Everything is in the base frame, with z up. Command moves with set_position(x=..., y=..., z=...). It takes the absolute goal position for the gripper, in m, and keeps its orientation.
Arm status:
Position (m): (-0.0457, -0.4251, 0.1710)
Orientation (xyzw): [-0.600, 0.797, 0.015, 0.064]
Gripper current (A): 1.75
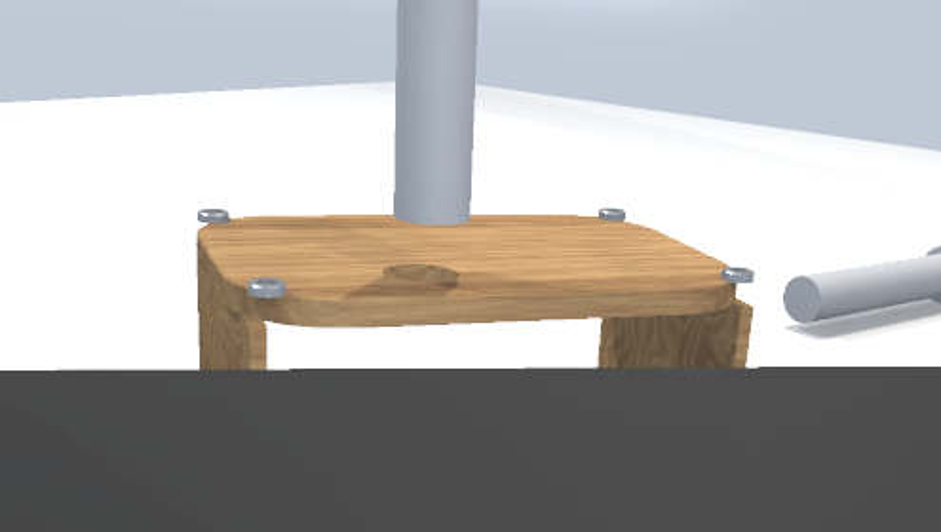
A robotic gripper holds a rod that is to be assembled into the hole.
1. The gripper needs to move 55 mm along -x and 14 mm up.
set_position(x=-0.1007, y=-0.4251, z=0.1850)
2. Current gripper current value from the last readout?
1.75 A
